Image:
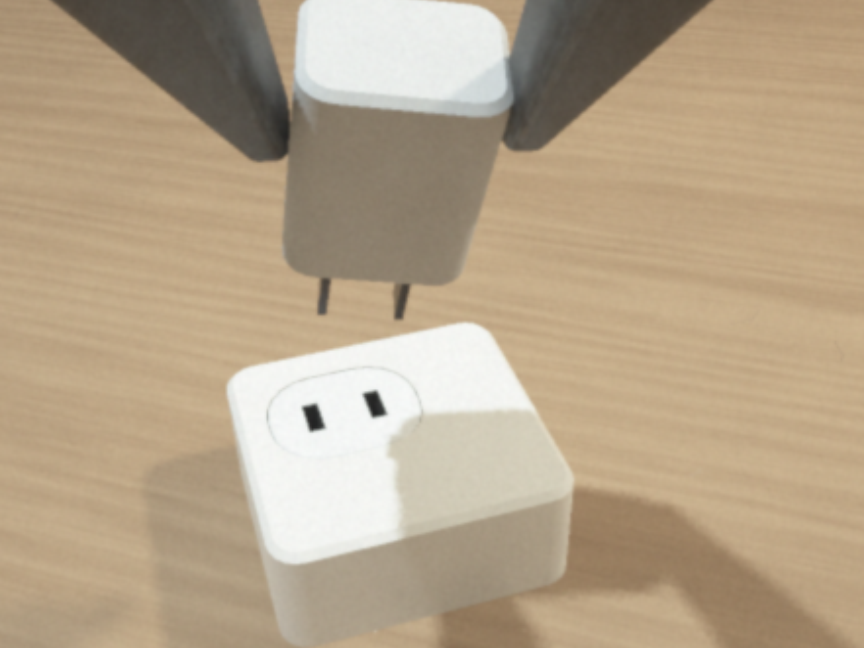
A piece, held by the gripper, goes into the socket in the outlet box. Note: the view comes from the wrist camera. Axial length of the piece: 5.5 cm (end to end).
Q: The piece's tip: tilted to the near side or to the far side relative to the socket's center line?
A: far side

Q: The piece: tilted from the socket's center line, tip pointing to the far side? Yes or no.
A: yes

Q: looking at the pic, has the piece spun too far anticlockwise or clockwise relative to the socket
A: clockwise

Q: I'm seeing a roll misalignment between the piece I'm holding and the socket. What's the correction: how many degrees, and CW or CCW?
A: 14.5° CCW

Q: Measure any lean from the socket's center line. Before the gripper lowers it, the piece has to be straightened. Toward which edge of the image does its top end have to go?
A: Left

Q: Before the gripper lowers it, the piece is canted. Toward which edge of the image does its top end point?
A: Right

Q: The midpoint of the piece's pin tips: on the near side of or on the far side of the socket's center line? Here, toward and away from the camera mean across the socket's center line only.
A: near side

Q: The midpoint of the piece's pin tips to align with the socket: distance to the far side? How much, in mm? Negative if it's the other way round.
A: 16.3

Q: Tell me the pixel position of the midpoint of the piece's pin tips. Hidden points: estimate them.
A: [360, 304]

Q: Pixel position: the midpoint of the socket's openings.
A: [344, 410]

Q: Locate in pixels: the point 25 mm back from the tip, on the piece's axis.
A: [378, 202]

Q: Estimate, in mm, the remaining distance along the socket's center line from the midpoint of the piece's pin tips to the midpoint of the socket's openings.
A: 38.5 mm

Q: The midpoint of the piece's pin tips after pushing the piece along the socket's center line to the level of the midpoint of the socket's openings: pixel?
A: [371, 466]
